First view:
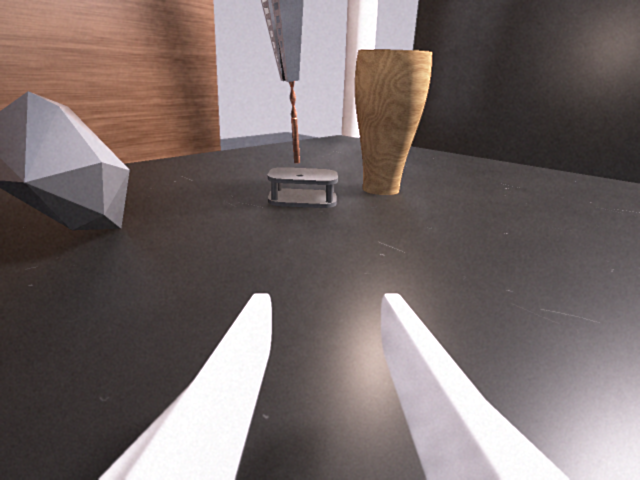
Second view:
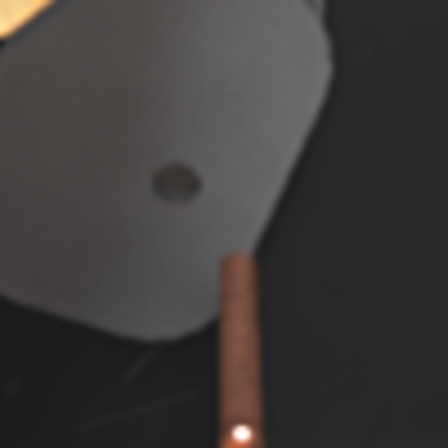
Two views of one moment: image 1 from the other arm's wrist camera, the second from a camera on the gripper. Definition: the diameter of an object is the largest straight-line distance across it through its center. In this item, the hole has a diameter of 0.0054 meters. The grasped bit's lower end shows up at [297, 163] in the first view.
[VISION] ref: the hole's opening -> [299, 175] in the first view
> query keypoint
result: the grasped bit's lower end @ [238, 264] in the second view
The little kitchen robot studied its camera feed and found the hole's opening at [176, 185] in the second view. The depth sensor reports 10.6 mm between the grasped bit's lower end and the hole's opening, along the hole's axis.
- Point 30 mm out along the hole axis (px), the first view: [300, 132]
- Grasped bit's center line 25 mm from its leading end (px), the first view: [294, 125]
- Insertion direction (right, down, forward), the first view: [-0.04, 0.92, 0.38]
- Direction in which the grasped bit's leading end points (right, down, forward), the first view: [0.04, 0.91, 0.42]
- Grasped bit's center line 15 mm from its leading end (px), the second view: [239, 349]
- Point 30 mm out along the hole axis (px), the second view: [166, 327]
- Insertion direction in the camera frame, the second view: [-0.02, -0.58, 0.82]
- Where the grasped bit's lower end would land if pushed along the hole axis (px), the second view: [238, 218]
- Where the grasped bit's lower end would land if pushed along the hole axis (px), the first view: [296, 178]
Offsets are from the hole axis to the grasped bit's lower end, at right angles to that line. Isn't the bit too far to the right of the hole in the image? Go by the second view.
Yes
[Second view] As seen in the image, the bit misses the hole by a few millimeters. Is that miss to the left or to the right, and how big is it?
To the right, 7.5 mm
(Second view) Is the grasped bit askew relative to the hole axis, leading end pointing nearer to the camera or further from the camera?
Nearer
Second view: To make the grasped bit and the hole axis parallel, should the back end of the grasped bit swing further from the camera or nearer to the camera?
Nearer
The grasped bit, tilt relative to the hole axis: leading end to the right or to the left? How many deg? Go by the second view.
1 degree left
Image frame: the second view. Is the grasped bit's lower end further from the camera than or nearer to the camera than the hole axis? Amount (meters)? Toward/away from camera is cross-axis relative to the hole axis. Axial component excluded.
0.0041 m further
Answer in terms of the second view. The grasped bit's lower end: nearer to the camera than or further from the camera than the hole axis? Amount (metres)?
0.0041 m further
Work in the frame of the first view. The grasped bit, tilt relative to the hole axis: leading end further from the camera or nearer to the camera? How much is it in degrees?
2 degrees further
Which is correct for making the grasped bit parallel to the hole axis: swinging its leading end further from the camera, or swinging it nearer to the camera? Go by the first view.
Nearer
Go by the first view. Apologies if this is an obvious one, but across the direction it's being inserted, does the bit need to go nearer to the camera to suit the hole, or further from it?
further
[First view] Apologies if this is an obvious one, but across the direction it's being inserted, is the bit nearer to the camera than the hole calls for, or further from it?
nearer
